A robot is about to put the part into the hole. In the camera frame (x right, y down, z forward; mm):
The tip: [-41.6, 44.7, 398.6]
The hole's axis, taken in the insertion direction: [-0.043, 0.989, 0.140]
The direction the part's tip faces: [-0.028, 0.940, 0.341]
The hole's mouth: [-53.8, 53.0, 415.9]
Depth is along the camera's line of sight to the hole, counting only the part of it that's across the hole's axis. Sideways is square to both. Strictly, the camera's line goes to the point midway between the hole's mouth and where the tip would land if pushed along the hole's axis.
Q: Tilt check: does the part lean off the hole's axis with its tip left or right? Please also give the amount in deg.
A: right, 2.1°
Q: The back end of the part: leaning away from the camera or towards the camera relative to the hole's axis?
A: towards
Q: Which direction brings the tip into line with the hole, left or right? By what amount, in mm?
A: left, 10.0 mm
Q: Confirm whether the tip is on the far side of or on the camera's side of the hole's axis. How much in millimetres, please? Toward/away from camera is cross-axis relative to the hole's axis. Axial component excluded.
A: camera's side, 17.1 mm
